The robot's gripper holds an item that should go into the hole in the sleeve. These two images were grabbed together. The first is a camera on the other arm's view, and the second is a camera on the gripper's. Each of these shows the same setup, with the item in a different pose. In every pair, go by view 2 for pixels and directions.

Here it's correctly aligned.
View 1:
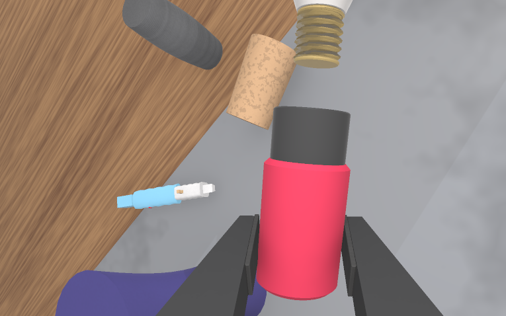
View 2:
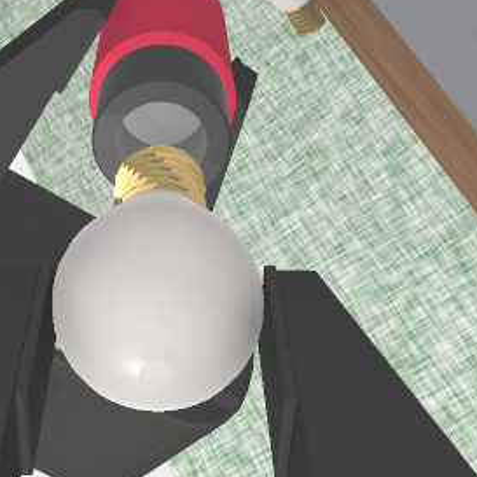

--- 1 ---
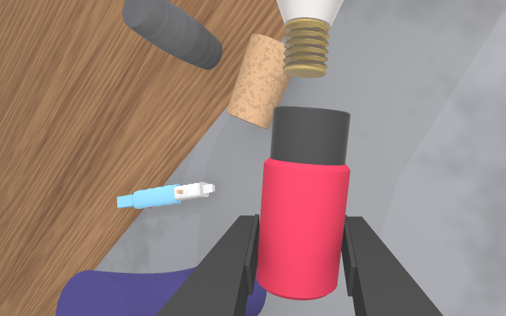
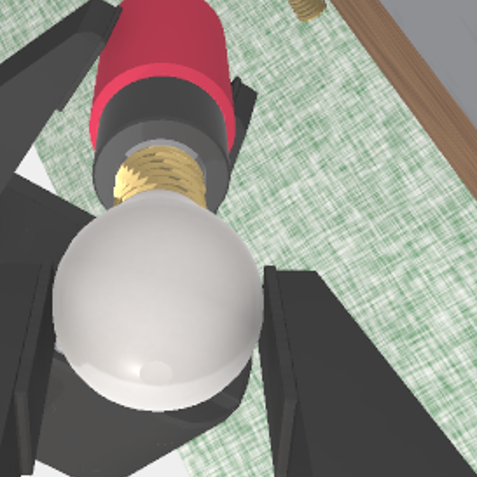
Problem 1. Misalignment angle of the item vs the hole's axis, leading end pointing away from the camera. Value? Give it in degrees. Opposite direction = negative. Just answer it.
2.8

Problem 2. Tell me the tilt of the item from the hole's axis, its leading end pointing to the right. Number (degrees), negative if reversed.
0.0

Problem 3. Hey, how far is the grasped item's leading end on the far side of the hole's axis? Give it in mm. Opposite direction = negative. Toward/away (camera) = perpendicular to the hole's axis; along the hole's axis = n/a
-5

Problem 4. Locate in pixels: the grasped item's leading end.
(160, 183)

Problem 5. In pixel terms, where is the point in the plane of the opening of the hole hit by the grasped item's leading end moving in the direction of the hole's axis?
(161, 146)
